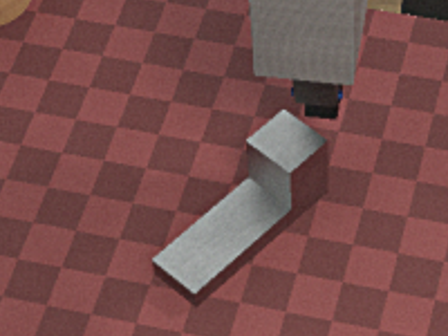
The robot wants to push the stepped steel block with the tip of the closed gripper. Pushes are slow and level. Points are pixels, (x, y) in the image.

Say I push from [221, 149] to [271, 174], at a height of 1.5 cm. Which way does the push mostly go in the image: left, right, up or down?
right

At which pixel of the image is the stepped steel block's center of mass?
[260, 198]

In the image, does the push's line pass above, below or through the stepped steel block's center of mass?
Above it

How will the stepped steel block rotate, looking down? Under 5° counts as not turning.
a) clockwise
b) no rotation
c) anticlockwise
a
